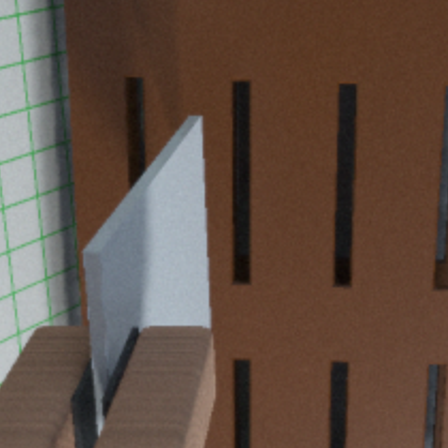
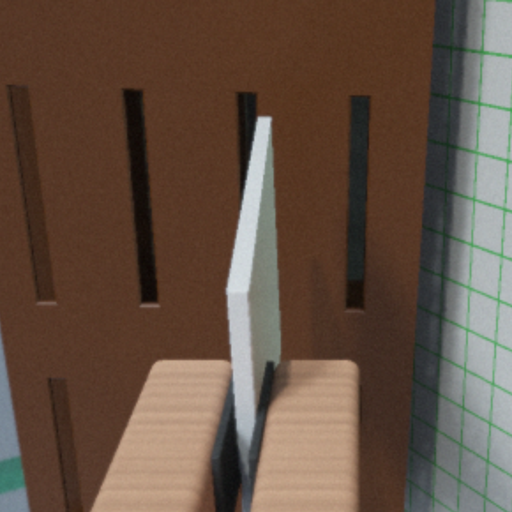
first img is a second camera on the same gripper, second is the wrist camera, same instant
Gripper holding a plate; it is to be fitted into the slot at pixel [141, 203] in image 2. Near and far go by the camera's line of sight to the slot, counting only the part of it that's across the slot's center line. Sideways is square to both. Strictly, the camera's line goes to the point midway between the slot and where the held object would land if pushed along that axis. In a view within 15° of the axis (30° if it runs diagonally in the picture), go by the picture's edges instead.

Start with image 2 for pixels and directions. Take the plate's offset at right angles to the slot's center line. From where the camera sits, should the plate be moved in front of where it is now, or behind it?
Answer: behind
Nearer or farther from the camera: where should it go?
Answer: farther
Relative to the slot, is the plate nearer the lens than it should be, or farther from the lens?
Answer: Nearer
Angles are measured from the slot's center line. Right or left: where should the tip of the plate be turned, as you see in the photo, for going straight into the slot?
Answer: right
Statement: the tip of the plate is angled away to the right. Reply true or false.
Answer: false
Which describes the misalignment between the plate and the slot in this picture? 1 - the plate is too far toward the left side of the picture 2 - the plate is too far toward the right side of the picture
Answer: 2
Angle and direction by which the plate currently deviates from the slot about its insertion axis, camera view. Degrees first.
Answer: 2° counterclockwise
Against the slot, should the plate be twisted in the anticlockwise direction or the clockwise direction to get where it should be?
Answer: clockwise
